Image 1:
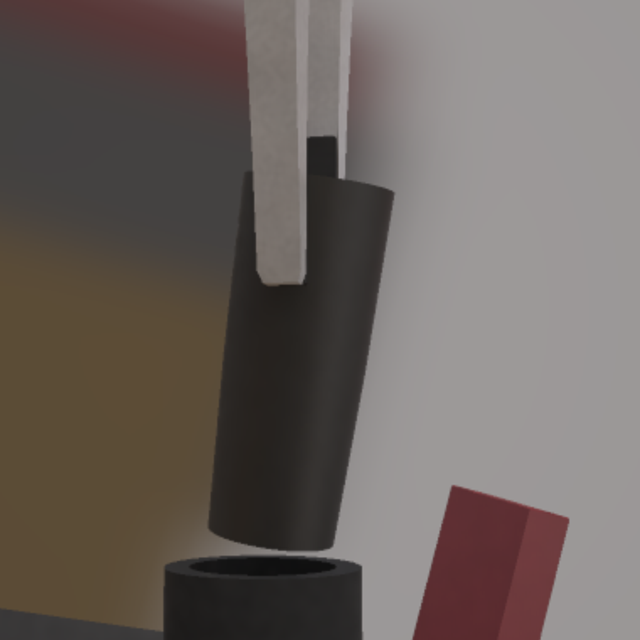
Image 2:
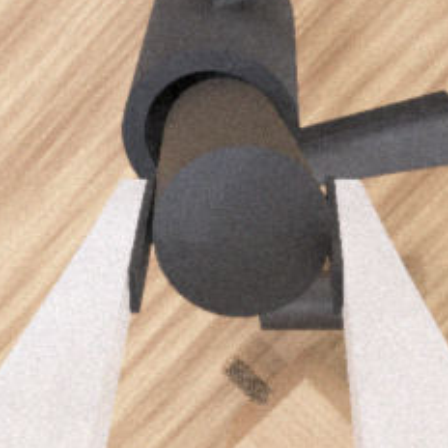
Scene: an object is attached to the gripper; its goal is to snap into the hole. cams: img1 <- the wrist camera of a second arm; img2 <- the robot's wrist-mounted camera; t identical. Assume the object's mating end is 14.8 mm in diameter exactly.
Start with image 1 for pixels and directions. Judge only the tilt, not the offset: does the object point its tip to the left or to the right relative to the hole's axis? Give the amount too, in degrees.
left, 8 degrees
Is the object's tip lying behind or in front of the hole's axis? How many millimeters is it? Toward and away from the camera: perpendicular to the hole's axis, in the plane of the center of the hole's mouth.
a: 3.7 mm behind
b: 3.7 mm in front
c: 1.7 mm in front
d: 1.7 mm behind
c
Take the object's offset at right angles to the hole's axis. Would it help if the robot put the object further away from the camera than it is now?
Yes
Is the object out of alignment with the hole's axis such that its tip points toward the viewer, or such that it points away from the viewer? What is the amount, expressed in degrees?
away, 7 degrees
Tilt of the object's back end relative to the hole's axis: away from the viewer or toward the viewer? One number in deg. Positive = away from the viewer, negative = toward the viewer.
-7
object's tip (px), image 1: (270, 534)
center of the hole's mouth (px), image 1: (262, 566)
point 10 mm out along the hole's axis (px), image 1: (262, 469)
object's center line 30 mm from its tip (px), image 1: (310, 247)
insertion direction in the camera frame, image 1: [0.00, 0.99, -0.11]
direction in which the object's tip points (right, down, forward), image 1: [-0.14, 0.99, 0.02]
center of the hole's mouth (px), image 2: (210, 133)
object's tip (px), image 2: (222, 134)
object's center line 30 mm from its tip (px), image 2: (238, 211)
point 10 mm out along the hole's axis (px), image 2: (207, 168)
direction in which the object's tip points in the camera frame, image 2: [-0.08, -0.26, 0.96]
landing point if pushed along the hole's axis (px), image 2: (223, 123)
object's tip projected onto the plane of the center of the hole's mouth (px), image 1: (270, 568)
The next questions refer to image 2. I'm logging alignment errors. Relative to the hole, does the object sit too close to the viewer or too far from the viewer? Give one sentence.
It sits too close to the viewer.
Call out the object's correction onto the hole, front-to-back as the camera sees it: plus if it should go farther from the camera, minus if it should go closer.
+1.3 mm
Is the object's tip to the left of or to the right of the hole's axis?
right
